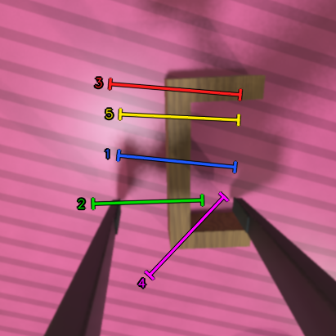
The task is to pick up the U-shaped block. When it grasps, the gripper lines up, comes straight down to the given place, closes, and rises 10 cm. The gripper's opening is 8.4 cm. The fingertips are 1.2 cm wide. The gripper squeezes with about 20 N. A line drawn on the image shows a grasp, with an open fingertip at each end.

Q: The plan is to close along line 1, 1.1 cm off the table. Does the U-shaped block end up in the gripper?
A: Yes.
